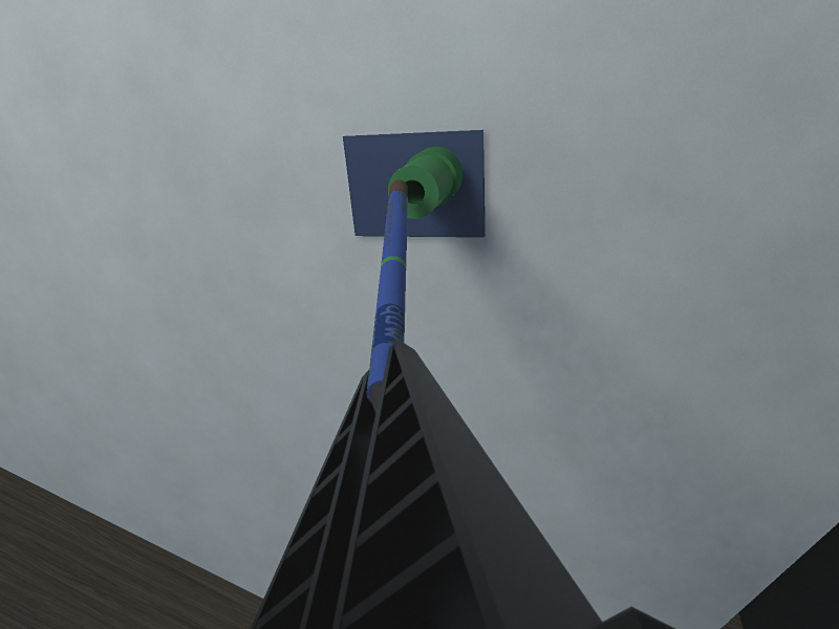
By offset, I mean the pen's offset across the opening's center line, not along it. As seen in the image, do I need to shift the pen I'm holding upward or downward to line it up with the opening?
downward
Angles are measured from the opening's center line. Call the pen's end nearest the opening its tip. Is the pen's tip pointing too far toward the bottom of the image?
No
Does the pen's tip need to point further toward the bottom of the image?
Yes
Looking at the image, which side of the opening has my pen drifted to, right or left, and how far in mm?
Left, 3.3 mm
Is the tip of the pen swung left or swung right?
It's swung left.
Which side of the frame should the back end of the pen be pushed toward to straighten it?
Left
